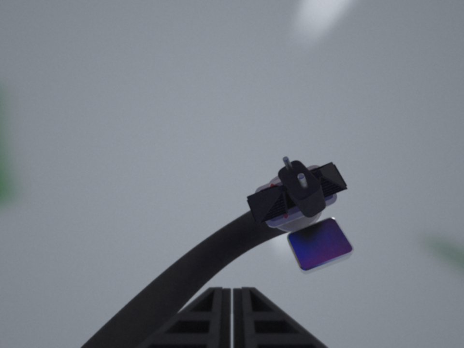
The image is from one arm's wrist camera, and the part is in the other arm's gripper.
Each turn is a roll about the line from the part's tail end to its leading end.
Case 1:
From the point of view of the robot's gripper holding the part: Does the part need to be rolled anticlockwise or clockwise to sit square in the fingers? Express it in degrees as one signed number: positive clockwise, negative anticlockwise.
-9
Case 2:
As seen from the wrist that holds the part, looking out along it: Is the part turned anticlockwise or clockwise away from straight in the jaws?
clockwise
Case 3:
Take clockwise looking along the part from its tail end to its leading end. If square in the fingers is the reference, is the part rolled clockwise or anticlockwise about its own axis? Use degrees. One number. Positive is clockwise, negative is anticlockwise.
+9
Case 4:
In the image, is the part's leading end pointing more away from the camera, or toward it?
toward
